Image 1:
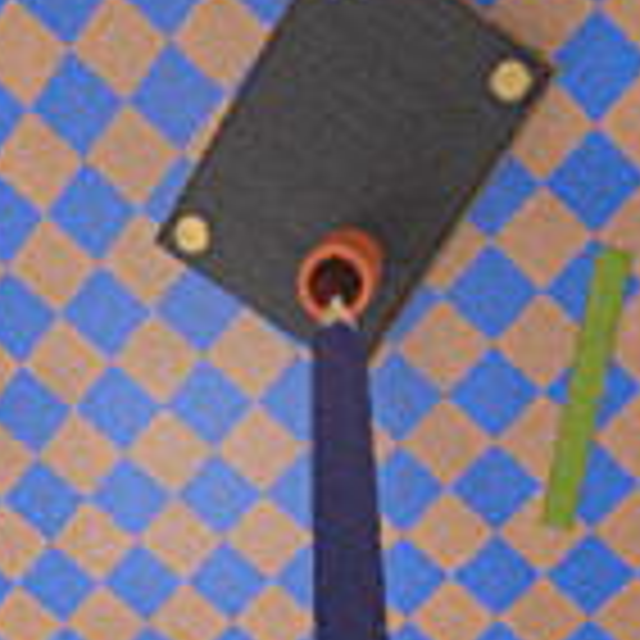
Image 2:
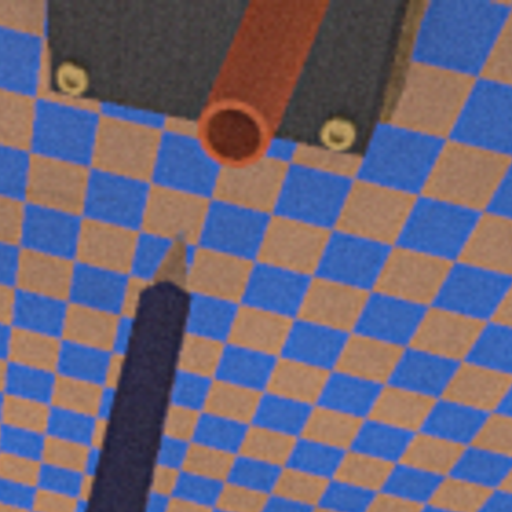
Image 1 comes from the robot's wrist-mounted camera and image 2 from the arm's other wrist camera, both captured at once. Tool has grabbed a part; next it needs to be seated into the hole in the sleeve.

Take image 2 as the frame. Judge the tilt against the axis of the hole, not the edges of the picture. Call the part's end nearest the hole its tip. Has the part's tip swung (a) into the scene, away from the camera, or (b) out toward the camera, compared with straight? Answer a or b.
a
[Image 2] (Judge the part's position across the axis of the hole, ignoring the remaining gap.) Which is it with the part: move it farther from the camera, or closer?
Move it farther from the camera, 1.3 mm.
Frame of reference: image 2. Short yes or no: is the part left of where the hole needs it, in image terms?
Yes
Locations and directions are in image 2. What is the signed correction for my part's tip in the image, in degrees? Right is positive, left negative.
6°
